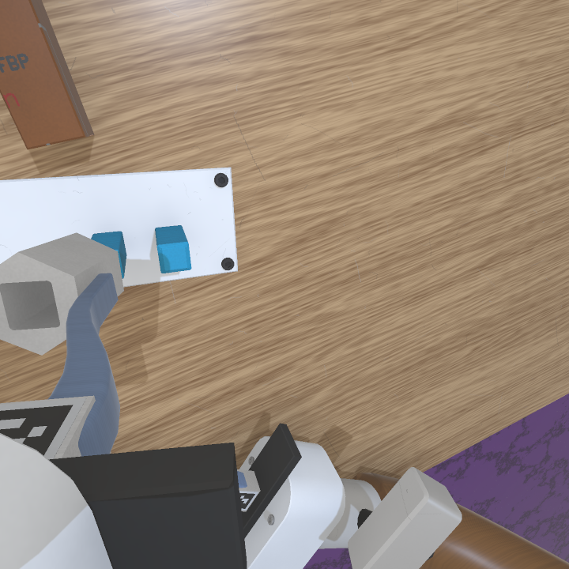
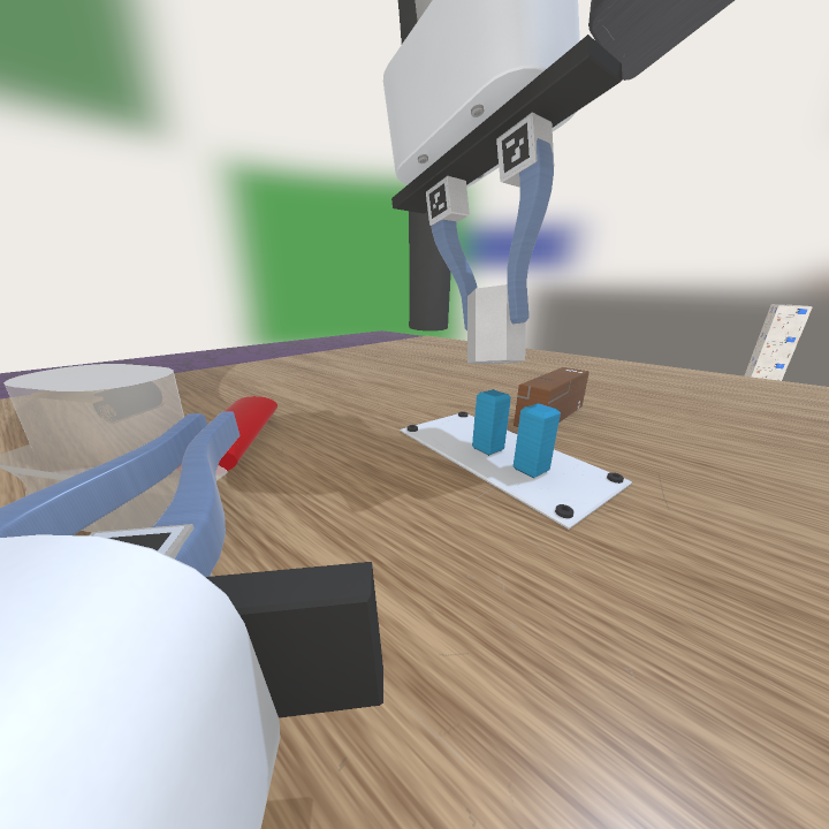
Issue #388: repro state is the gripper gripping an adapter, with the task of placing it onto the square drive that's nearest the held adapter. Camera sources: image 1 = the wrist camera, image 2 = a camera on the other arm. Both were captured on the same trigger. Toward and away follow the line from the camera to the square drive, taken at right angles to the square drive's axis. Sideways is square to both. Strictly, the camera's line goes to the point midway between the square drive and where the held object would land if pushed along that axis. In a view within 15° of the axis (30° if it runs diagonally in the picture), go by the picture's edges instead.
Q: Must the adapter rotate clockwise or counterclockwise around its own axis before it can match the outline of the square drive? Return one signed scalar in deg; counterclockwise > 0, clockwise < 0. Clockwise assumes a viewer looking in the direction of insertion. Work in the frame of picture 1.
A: 0
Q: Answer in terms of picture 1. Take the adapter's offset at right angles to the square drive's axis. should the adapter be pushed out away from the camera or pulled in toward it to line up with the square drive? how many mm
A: pushed out away from the camera, 2 mm
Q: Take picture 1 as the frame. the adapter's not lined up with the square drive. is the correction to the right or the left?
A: to the right
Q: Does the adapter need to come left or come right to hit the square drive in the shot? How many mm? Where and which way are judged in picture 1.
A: Right, 6 mm
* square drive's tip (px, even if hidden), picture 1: (104, 267)
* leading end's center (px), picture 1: (84, 273)
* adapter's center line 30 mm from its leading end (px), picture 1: (38, 300)
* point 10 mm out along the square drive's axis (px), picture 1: (101, 277)
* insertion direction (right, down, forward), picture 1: [-0.32, -0.36, 0.87]
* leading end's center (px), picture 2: (495, 362)
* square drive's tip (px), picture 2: (494, 393)
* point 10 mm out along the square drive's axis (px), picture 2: (496, 373)
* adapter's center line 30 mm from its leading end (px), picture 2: (495, 301)
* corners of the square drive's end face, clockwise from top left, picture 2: (479, 392), (492, 388), (509, 393), (495, 397)
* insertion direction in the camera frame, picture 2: [-0.02, 0.94, 0.35]
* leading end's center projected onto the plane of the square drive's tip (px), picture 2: (492, 389)
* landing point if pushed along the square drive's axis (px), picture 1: (89, 260)
